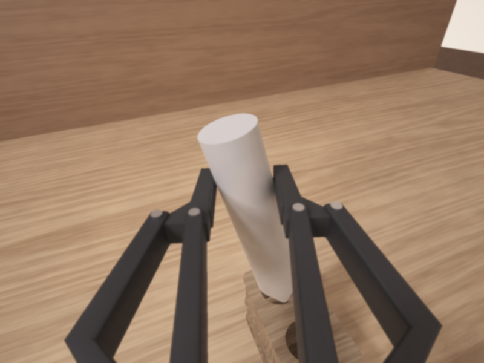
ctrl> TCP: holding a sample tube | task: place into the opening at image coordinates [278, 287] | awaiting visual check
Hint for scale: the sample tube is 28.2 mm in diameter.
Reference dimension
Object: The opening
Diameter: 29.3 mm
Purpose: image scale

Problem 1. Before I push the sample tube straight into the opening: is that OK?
No. Tilt the sample tube's rear end 13° to the right and 2° away from the viewer, pivoting on its tip. Move the sample tube 5 mm to the left and 14 mm away from the viewer. Then slide it straight in.
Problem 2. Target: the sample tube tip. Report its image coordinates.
[283, 298]
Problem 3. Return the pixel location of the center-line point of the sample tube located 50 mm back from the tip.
[269, 255]
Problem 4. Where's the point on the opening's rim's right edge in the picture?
[296, 289]
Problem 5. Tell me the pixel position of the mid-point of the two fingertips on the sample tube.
[244, 175]
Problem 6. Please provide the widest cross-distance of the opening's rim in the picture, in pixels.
37 px
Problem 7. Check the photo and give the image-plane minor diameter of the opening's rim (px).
32 px
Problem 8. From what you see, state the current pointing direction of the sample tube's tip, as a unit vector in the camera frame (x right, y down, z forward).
[0.27, 0.78, 0.56]
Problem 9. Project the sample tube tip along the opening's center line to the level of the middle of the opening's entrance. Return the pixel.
[283, 304]
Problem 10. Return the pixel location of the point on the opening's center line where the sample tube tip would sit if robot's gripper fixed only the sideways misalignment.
[278, 280]
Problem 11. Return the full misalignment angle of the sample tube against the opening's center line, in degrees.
13°
